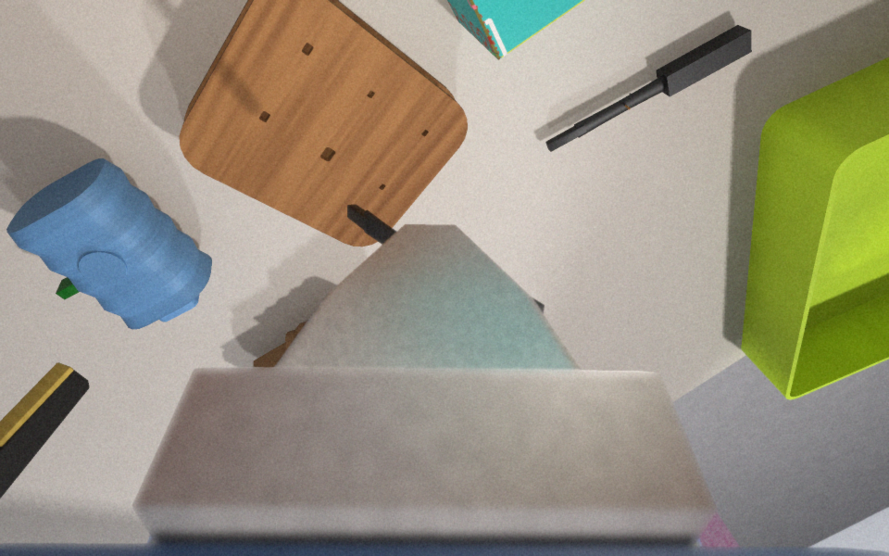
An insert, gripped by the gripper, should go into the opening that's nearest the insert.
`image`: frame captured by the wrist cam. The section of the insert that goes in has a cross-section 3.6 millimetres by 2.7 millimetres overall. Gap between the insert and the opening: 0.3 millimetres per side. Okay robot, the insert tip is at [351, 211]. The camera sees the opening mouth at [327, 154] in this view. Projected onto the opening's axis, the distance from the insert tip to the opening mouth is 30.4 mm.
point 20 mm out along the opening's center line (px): [334, 187]
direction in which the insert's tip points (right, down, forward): [-0.46, -0.34, 0.82]
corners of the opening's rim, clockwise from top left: [327, 146], [336, 151], [328, 162], [319, 157]
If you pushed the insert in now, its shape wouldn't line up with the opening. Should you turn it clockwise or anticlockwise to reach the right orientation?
Turn it clockwise.
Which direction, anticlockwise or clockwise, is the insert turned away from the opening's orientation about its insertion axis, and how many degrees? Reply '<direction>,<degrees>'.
anticlockwise,31
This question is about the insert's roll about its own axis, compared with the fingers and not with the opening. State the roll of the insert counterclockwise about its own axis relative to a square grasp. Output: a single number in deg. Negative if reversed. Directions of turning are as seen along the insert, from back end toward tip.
-11
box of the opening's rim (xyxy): [319, 146, 336, 162]
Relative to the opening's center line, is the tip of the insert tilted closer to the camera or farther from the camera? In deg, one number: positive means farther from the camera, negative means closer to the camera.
15
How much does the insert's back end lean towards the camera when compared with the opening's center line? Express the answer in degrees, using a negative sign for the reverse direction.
15
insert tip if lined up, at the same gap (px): [338, 207]
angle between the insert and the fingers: 32°
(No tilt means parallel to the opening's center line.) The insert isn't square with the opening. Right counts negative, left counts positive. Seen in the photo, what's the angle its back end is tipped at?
-15°
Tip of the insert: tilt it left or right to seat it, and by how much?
Right by 15°
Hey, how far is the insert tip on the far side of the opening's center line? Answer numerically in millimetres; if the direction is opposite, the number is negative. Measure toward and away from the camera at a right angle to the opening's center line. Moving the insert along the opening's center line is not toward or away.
2.0
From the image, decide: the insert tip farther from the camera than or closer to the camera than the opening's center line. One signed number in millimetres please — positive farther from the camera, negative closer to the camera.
2.0
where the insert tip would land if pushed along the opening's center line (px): [339, 158]
